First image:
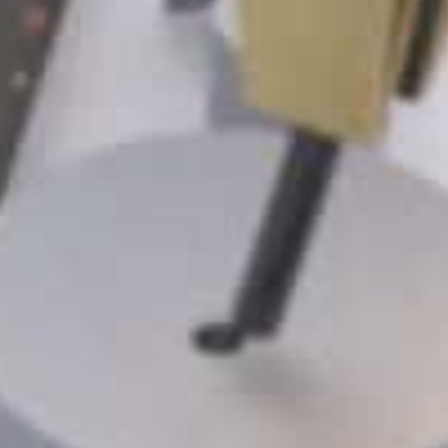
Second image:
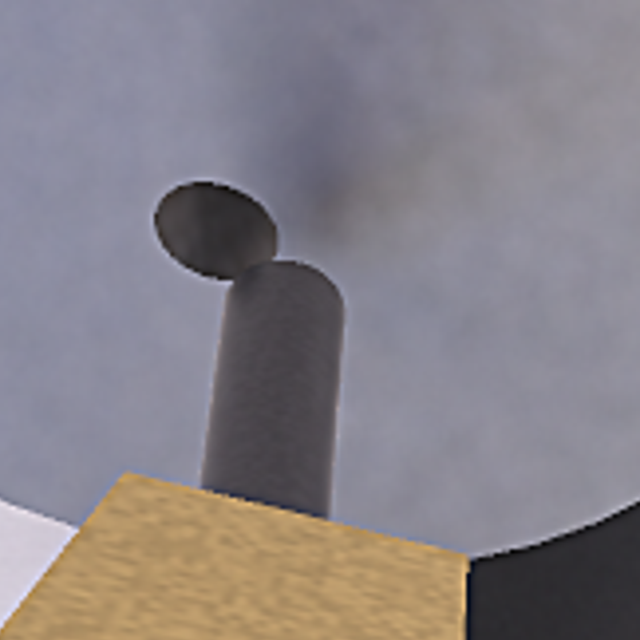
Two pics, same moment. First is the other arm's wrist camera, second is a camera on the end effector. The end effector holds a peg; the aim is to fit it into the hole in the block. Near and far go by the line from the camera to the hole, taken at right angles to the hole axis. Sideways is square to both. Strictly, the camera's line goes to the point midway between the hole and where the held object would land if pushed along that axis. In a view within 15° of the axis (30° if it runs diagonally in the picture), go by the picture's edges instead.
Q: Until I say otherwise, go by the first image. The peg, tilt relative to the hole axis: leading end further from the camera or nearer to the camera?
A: Nearer

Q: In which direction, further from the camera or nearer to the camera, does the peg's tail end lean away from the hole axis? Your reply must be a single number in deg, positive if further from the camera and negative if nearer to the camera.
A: +7
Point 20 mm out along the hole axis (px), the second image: (87,544)
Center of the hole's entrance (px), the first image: (218,339)
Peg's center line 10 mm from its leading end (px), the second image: (272,427)
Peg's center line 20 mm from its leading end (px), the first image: (314,148)
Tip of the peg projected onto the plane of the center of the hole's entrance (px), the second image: (302,260)

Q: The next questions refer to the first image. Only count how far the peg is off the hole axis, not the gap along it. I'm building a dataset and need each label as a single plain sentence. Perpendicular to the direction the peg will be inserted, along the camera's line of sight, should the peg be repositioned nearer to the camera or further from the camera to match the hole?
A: It should be repositioned further from the camera.

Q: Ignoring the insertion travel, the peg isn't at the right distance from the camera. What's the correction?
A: Move it farther from the camera.
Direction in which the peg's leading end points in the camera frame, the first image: [-0.30, 0.87, 0.39]
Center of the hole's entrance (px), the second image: (216,231)
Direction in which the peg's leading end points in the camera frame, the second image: [-0.17, -0.55, 0.82]
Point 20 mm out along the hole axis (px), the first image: (228,168)
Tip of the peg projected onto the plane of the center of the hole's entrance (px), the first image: (251,354)
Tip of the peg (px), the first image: (253,328)
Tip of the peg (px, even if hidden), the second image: (285,305)
